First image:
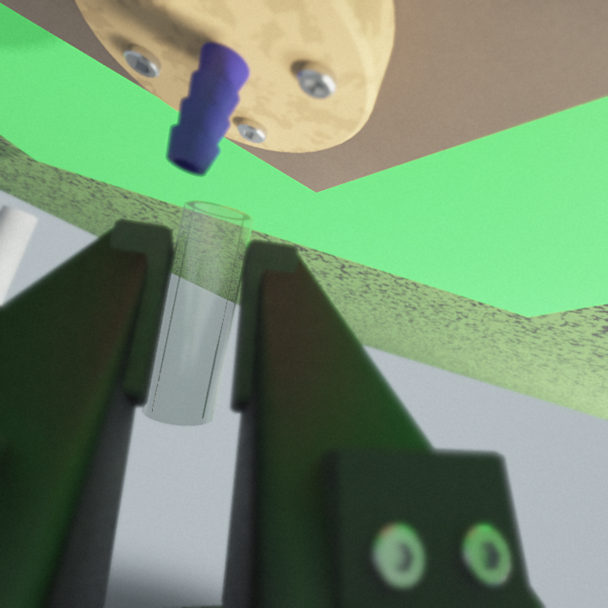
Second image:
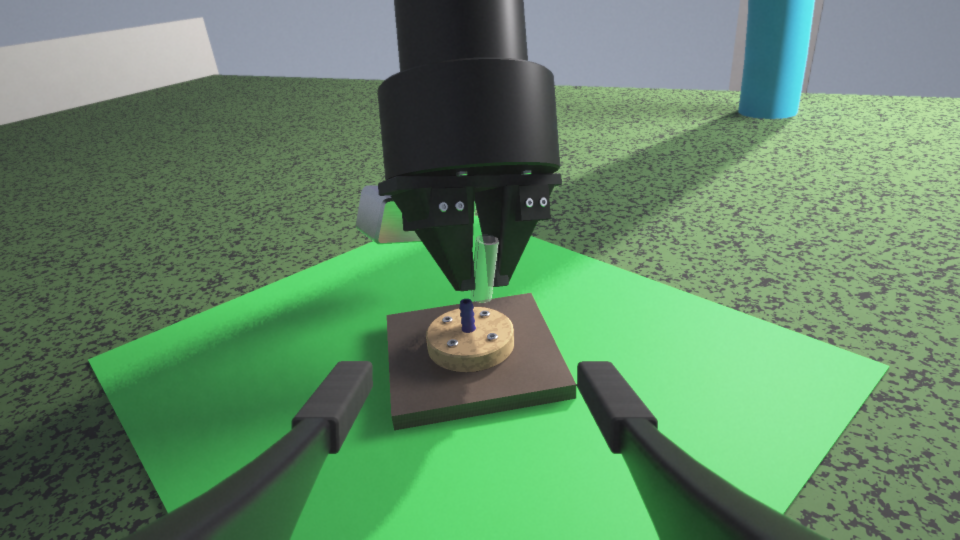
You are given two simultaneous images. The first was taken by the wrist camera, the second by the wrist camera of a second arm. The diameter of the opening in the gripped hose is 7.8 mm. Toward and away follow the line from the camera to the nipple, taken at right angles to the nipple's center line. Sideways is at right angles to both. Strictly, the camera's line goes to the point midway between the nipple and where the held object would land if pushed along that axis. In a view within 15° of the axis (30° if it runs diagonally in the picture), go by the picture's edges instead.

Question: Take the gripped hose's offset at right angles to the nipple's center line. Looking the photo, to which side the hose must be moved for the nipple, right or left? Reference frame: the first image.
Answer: Left
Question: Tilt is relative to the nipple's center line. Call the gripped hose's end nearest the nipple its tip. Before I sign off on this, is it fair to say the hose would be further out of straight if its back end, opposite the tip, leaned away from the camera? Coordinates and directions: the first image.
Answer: Yes
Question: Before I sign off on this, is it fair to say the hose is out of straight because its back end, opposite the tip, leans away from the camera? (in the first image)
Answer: Yes
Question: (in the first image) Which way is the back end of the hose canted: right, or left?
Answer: It's canted right.
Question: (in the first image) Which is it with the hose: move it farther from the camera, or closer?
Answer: Move it closer to the camera, 5 mm.
